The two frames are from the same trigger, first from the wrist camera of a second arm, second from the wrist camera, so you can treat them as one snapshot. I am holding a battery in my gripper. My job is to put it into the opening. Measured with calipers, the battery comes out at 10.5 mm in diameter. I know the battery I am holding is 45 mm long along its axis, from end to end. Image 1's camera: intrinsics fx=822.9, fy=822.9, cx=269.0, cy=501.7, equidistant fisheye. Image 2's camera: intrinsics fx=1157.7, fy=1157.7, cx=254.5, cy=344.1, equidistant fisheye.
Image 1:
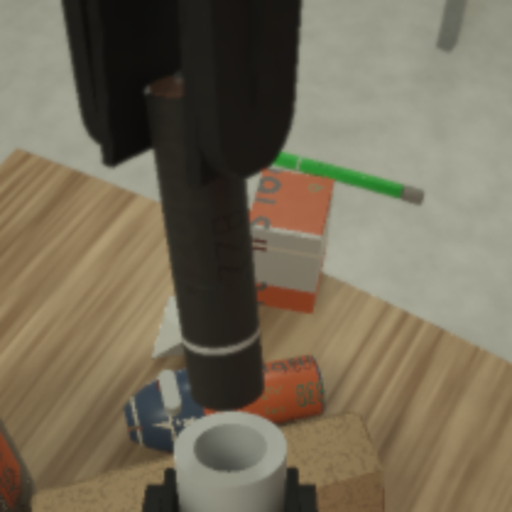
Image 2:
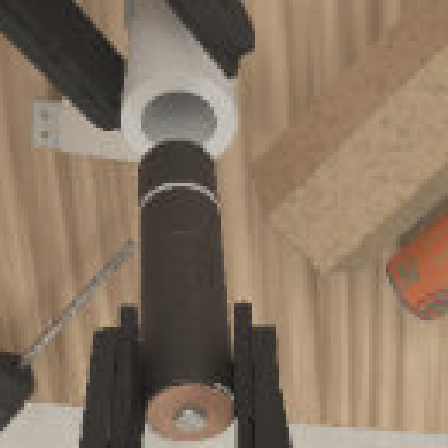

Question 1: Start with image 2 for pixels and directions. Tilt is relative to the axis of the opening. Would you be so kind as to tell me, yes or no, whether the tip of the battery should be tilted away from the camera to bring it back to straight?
No
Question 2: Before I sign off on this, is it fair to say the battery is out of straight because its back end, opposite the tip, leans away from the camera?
No
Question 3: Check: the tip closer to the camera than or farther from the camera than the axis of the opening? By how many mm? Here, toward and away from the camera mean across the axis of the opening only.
0 mm
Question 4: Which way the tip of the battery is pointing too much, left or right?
It points too much to the left.
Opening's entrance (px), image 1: [230, 447]
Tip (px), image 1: [227, 390]
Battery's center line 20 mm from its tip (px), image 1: [212, 264]
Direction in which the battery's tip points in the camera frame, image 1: [0.07, 0.71, 0.70]
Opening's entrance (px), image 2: [178, 122]
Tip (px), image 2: [176, 168]
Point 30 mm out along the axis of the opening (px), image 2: [172, 267]
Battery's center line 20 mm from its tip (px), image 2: [181, 266]
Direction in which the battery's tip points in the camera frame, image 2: [-0.08, -0.71, 0.69]
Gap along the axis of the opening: 11 mm
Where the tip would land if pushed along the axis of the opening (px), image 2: [178, 122]
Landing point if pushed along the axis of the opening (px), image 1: [230, 446]
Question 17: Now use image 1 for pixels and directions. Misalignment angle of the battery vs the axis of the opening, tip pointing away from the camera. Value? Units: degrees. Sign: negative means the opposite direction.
-0.5
